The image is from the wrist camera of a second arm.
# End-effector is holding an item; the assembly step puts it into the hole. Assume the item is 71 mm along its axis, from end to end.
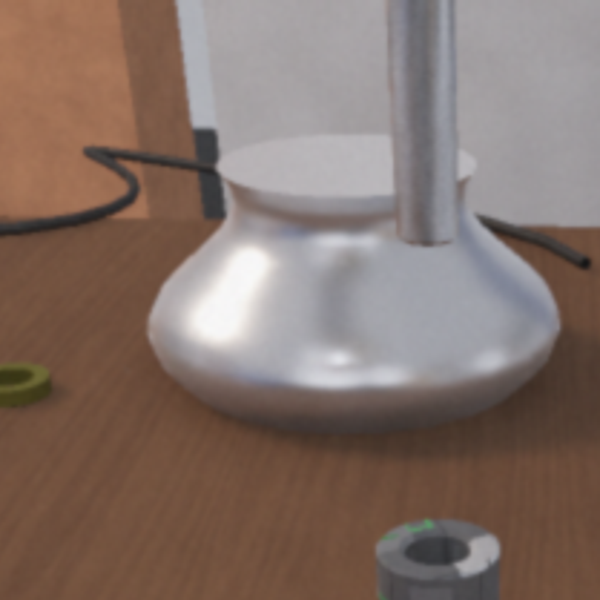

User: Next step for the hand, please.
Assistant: It's lined up and straight, so push it straight in.
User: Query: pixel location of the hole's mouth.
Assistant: (437, 546)
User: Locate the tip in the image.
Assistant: (427, 238)
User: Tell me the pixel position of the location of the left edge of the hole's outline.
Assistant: (404, 547)
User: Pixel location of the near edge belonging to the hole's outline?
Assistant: (438, 562)
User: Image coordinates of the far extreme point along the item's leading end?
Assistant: (427, 231)
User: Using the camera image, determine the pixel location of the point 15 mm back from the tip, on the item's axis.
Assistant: (423, 105)
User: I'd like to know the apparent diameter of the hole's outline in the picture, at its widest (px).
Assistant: 66
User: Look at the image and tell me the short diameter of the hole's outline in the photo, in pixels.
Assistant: 32
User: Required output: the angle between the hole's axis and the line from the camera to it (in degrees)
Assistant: 62
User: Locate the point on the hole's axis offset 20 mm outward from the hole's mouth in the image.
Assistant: (433, 410)
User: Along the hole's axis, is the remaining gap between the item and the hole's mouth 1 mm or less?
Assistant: No
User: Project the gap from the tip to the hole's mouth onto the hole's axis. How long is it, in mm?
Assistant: 42 mm
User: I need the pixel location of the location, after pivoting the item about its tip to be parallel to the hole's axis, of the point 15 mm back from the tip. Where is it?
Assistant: (423, 105)
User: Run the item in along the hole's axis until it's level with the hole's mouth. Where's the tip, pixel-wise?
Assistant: (436, 546)
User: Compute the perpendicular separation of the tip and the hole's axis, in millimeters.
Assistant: 0
